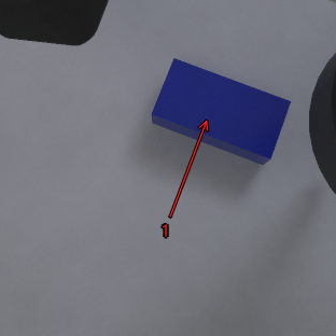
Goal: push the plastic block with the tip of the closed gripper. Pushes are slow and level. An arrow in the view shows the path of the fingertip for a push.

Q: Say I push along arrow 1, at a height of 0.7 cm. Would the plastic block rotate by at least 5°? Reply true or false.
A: true
